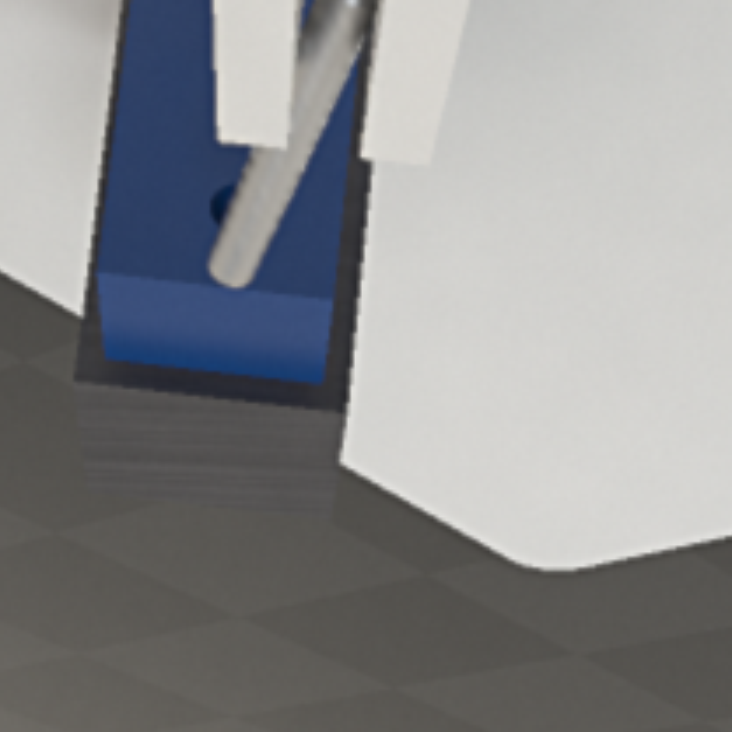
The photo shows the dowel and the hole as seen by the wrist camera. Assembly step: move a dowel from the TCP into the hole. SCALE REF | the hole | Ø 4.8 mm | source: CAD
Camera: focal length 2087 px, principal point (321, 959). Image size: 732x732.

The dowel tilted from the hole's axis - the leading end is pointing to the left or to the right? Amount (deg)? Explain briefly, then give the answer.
Leading end at (230, 266)
30 mm back along its center line: (322, 56)
If it were straight, that would be at (236, 58)
The difference has a component of 86.1 px to the right
At about 13.69 px/mm, that's 86.1 / 13.69 = 6.3 mm
Its back end leans asin(6.3 / 30) = 12° that way, so its leading end points to the left
Answer: left, 12 deg
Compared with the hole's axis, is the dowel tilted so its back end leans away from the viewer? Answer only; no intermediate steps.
yes
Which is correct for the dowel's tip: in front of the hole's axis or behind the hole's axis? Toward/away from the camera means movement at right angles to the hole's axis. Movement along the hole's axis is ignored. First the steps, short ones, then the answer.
Leading end at (230, 266), hole at (235, 208)
Gap along the axis ≈ 6.6 mm
Pushed straight in, it lands at (229, 303)
Its miss has a component of 95.5 px toward the viewer
Scale that way ≈ 10.21 px/mm
Offset = 95.5 / 10.21 = 9.4 mm
Answer: in front
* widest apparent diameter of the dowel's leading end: 40 px
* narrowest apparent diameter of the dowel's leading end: 34 px
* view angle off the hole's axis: 30 deg
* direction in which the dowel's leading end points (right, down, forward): [-0.27, 0.20, 0.94]
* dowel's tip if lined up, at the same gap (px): (237, 168)
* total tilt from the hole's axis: 12 deg
